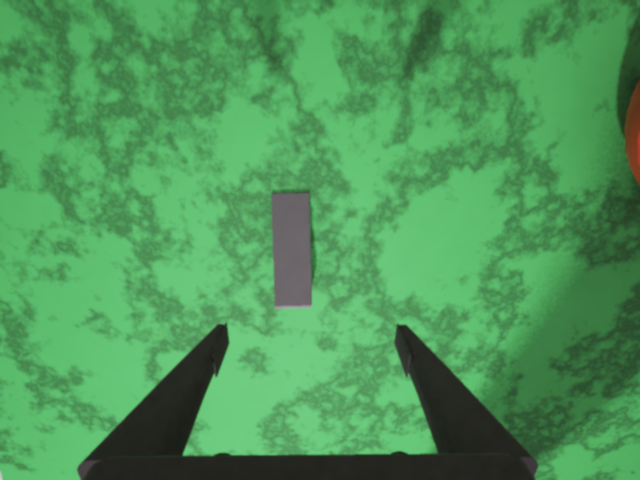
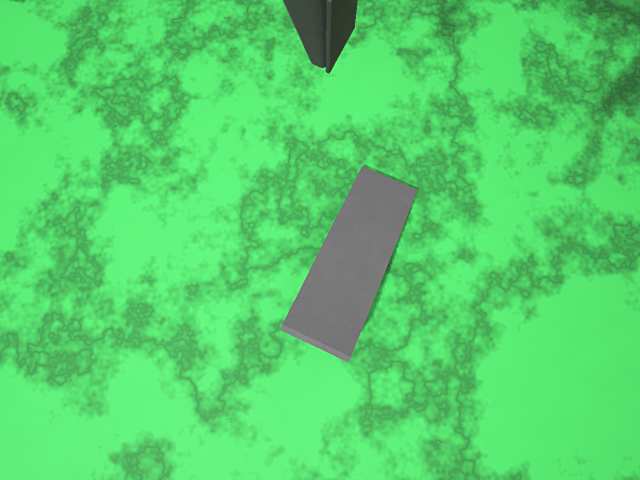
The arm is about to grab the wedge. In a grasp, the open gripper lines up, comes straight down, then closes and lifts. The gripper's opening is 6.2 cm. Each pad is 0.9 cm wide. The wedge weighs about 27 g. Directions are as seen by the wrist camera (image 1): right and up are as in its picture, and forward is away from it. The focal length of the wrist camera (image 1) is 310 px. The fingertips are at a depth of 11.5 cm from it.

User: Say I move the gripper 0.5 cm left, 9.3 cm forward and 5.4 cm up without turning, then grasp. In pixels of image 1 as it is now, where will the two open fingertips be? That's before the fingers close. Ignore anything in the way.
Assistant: (262, 210) and (354, 211)

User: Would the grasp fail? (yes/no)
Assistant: yes

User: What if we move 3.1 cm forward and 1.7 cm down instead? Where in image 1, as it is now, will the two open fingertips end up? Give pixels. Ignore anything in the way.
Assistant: (247, 349) and (379, 349)

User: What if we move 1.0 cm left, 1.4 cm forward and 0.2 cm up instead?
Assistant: (214, 318) and (364, 318)

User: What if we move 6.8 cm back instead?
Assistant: (94, 469) and (502, 465)
